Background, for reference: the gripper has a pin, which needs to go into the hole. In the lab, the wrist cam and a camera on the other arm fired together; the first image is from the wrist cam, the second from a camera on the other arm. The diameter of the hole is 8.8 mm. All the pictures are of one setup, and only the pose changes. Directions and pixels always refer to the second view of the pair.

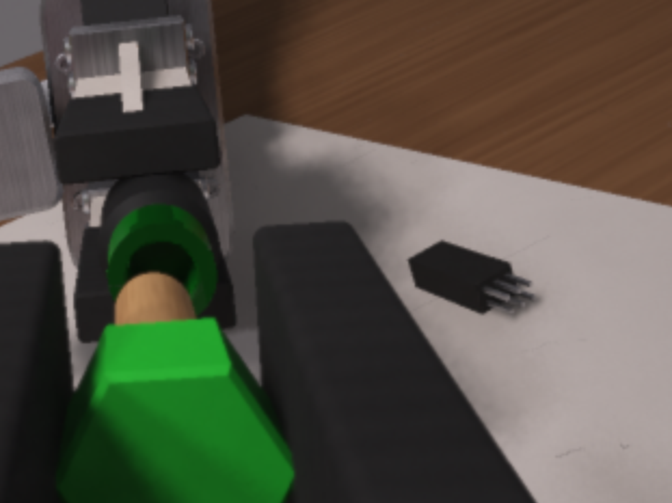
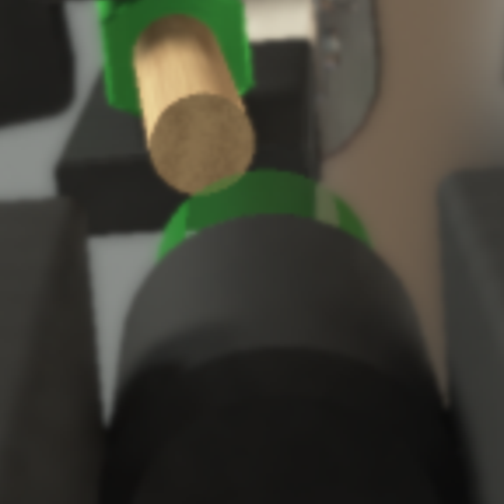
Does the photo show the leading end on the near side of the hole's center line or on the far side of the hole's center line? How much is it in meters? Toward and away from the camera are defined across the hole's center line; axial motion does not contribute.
0.001 m to the near side

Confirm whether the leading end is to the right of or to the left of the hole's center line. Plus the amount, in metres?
0.004 m left

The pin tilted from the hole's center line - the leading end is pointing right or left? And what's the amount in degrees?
6° right
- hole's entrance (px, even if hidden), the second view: [265, 277]
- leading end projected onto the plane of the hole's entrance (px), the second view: [198, 262]

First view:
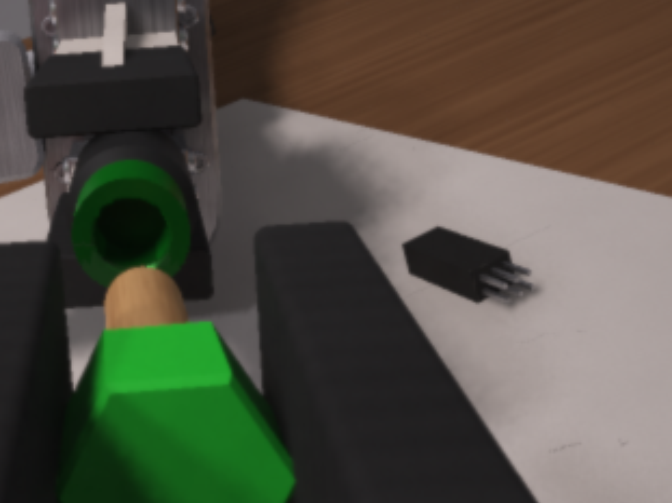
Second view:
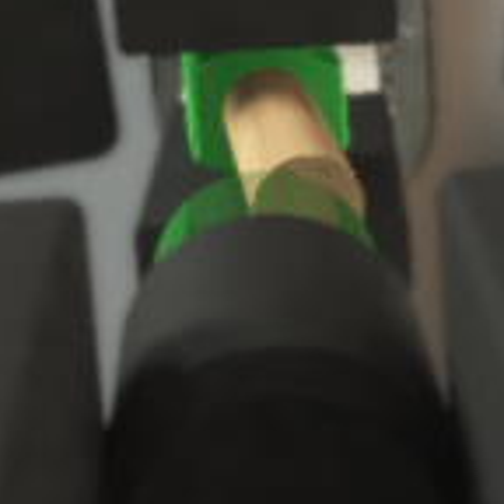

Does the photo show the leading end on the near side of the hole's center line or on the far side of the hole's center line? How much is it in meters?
0.001 m to the far side

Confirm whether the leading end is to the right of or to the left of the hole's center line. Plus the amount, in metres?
0.003 m right

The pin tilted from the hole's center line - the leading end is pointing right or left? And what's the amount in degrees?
5° right
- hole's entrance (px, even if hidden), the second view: [265, 277]
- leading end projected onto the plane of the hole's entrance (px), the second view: [321, 290]

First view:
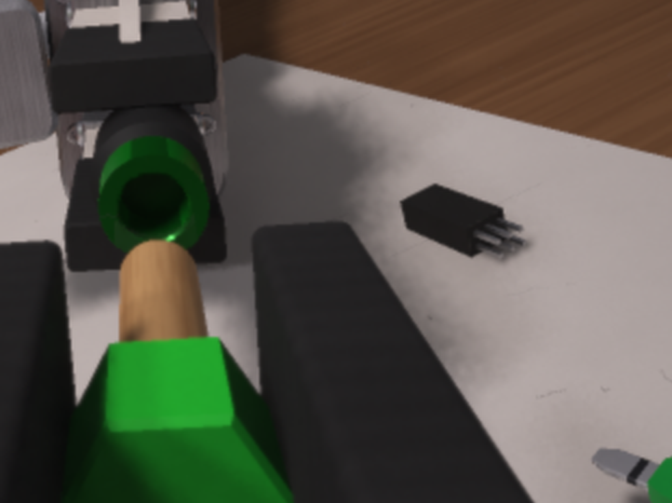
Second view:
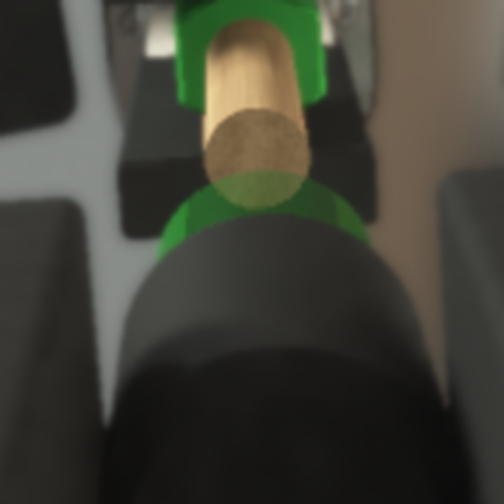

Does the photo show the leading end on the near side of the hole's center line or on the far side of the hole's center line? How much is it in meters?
0.000 m

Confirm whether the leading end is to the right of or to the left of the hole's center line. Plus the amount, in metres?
0.000 m

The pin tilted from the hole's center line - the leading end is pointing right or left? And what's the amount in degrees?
0°
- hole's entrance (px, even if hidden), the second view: [265, 277]
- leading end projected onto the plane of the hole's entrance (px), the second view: [265, 277]

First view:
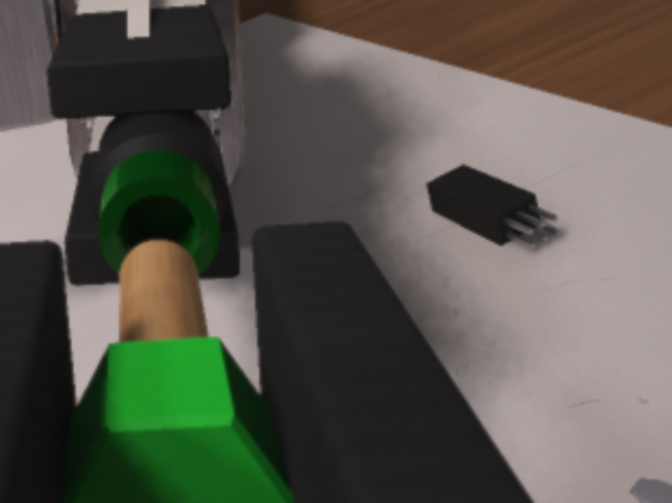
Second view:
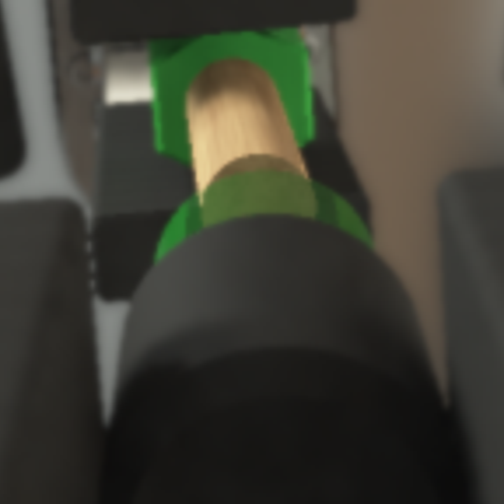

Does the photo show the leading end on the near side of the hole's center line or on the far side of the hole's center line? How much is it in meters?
0.000 m

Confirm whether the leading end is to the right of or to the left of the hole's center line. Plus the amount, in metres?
0.000 m

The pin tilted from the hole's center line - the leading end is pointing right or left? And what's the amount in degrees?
4° right
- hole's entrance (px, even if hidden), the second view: [265, 277]
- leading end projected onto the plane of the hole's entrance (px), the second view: [263, 276]
